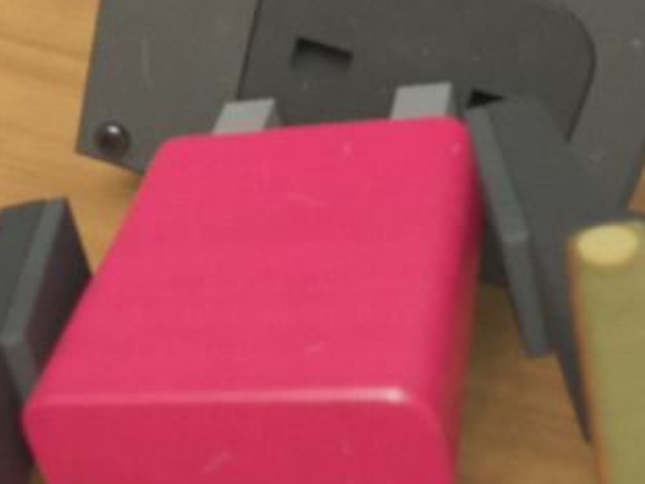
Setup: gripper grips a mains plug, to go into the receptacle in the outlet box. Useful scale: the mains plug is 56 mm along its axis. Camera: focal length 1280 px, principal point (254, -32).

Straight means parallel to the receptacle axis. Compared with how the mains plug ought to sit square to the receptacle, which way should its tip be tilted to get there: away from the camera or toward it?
Away from the camera
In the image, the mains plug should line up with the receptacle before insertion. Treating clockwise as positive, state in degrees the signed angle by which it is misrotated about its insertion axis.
-25°
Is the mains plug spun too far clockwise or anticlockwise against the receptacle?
anticlockwise
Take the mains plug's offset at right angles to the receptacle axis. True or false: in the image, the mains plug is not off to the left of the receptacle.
False
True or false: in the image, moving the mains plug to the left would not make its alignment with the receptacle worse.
False
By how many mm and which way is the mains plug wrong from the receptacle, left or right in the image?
7.2 mm left
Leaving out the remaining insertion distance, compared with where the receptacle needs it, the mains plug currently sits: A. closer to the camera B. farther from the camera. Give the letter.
B
